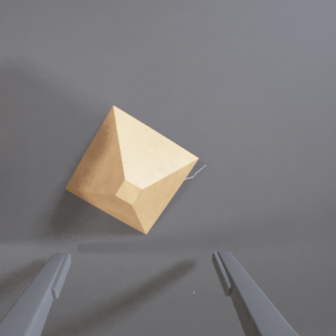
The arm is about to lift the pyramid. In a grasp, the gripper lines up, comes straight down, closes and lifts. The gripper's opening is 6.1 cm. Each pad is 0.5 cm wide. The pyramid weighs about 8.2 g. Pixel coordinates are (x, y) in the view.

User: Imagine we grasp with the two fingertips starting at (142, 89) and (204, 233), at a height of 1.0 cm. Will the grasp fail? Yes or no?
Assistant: Yes
